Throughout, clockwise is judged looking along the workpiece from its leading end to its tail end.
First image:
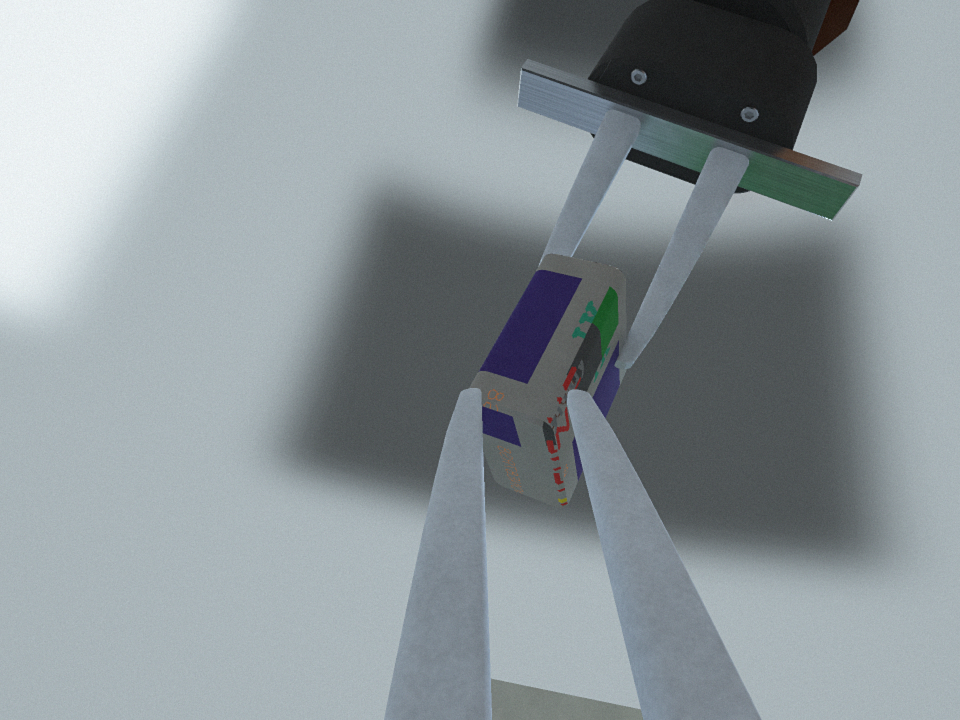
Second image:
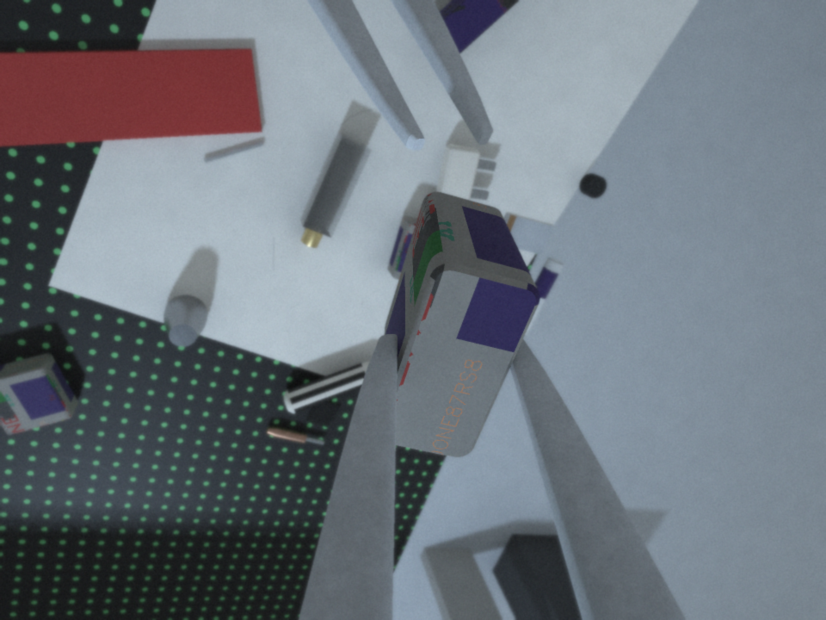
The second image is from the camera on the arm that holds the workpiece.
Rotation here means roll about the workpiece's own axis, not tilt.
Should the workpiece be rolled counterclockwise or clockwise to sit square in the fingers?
clockwise
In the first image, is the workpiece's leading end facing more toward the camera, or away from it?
toward
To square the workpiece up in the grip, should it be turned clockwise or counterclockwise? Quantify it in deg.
14 degrees clockwise
